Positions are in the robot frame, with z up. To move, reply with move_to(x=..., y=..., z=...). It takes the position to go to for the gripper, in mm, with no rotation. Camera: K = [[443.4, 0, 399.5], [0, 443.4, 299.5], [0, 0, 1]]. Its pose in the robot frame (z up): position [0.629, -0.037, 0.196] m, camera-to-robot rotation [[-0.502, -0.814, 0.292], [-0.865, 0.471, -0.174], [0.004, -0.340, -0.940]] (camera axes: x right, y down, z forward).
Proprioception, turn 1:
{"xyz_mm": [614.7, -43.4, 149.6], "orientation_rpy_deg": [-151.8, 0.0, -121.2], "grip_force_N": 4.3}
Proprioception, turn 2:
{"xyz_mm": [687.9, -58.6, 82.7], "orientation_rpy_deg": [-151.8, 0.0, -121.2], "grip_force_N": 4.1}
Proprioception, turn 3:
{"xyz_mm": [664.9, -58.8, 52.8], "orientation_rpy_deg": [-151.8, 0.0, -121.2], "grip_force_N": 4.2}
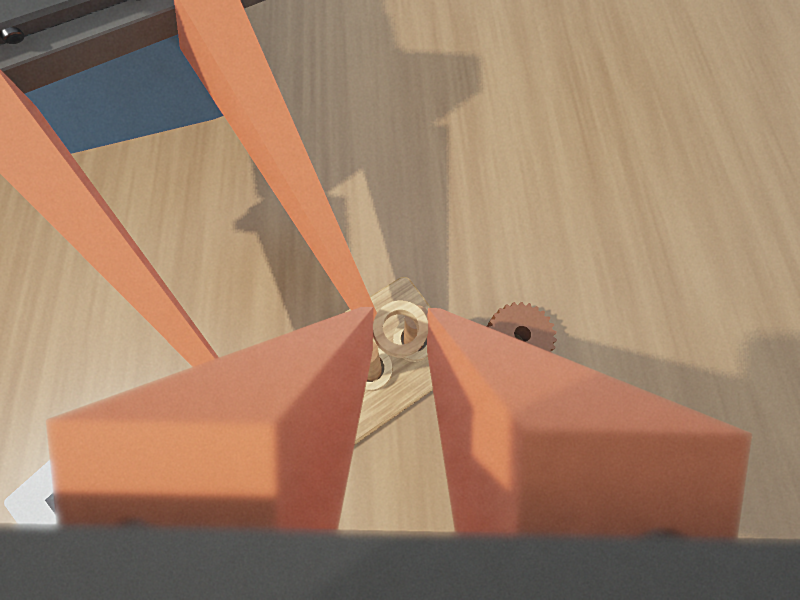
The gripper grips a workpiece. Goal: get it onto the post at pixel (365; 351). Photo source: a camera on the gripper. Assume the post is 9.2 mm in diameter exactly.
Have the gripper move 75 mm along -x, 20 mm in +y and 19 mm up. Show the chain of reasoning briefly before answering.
Now at [664.9, -58.8, 52.8]
Move by [-75.0, 20.0, 19.0]
x: 664.9 - 75.0 = 589.9
y: -58.8 + 20.0 = -38.8
z: 52.8 + 19.0 = 71.8
Answer: move_to(x=589.9, y=-38.8, z=71.8)
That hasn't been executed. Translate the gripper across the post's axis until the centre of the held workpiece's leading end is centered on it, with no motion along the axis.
move_to(x=667.0, y=-45.9, z=52.8)
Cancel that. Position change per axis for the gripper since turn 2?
[-23.0, -0.2, -29.9]
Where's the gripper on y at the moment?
-58.8
